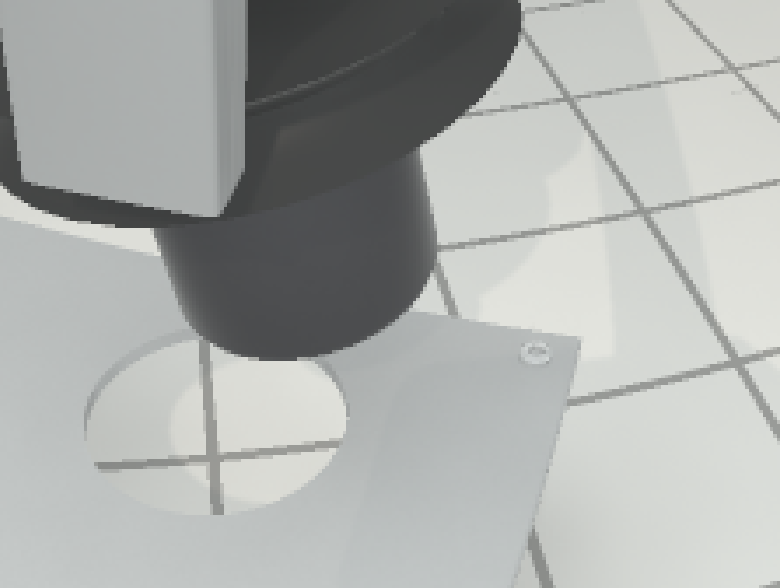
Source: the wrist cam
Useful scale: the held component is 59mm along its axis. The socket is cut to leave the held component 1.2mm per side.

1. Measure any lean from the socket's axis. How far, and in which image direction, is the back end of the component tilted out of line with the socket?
11° to the left
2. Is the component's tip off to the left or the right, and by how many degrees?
The right, 11°
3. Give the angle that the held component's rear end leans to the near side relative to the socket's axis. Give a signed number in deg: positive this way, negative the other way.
-4
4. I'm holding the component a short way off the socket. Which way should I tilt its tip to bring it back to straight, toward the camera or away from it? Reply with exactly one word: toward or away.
away
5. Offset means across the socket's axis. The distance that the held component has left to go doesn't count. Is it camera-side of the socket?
No.
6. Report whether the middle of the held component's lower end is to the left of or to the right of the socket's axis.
Right
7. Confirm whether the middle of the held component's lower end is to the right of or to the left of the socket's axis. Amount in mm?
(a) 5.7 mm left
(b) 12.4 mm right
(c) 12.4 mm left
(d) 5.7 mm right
b
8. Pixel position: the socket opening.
[214, 412]
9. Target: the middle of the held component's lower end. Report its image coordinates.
[309, 274]
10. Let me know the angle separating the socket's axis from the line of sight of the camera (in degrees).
42°
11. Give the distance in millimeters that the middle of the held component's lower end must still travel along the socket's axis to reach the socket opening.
19.6 mm
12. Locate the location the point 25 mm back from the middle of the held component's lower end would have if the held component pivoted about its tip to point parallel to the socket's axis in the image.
[303, 94]
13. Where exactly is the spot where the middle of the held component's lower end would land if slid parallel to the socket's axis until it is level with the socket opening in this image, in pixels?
[312, 387]
